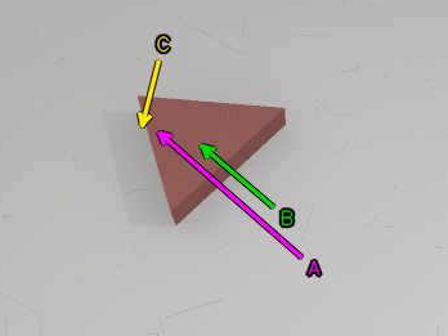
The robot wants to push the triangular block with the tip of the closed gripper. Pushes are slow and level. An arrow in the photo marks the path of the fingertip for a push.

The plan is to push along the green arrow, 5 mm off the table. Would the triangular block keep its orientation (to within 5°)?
Yes.
